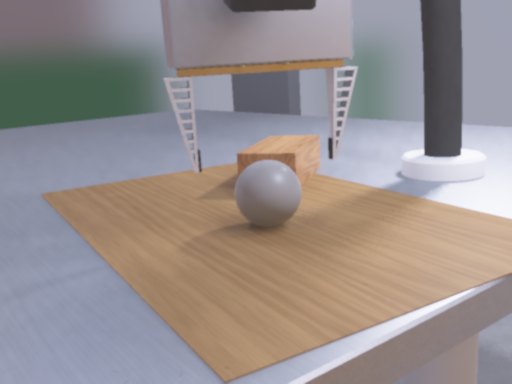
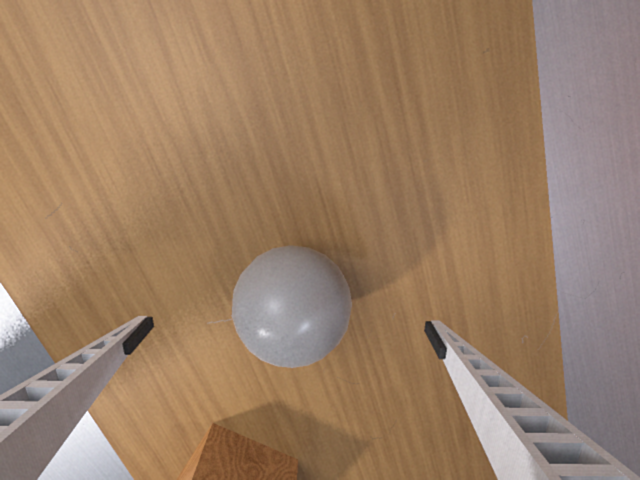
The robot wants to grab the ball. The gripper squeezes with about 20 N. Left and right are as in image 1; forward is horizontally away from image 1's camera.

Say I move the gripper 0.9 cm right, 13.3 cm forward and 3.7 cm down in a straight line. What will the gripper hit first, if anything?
Nothing
